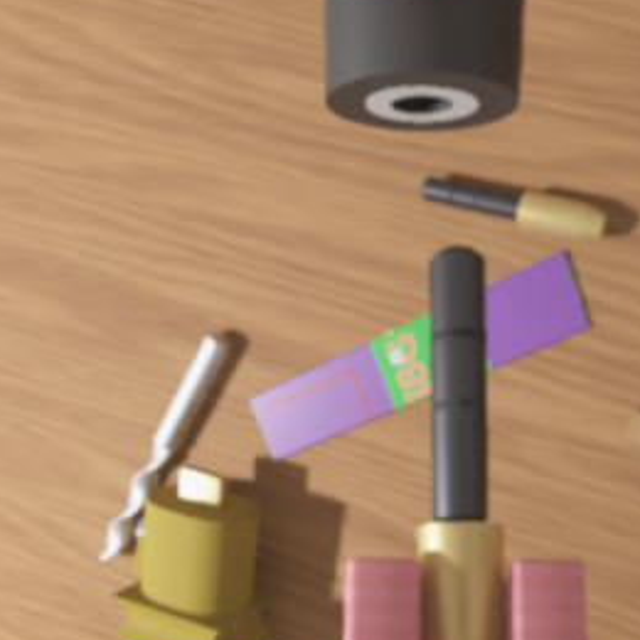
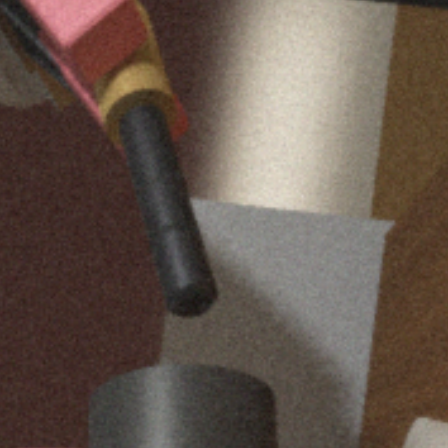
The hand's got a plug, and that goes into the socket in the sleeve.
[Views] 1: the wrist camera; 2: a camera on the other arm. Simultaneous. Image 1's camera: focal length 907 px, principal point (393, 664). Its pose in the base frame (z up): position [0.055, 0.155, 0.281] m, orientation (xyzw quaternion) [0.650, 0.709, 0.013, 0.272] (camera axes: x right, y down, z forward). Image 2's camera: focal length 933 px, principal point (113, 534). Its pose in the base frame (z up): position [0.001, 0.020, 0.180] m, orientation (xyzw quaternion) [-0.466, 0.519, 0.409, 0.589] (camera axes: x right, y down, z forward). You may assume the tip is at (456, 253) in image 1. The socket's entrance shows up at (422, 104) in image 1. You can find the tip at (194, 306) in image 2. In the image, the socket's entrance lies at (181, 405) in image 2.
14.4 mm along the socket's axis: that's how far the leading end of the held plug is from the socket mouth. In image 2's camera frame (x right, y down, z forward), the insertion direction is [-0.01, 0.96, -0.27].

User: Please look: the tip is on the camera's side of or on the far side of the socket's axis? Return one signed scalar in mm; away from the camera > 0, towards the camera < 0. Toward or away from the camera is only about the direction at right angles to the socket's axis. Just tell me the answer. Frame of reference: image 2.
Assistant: +3.9

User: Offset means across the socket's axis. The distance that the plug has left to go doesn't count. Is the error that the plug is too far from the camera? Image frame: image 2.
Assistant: Yes

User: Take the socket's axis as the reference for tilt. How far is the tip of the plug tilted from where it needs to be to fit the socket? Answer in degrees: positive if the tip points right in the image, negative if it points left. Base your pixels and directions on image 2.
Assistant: +12.7°

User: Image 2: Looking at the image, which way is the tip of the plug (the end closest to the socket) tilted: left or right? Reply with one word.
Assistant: right

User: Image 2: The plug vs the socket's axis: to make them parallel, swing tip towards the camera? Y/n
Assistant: no
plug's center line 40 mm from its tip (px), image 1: (462, 616)
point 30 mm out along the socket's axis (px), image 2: (179, 173)
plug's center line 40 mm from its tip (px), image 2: (124, 64)
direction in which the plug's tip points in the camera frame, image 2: [0.20, 0.91, -0.37]
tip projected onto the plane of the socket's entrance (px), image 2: (195, 418)
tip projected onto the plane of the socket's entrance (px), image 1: (461, 106)
